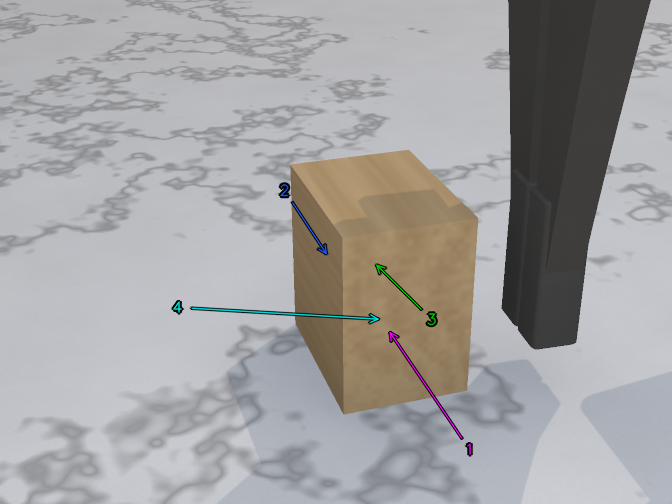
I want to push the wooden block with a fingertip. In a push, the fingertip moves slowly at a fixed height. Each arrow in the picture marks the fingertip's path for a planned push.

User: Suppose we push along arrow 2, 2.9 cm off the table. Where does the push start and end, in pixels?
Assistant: From (292, 202) to (326, 253)

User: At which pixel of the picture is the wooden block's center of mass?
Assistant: (377, 276)

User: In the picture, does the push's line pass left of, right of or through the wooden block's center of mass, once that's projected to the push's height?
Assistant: Left of it

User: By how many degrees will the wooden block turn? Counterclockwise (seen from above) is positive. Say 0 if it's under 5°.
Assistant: 23
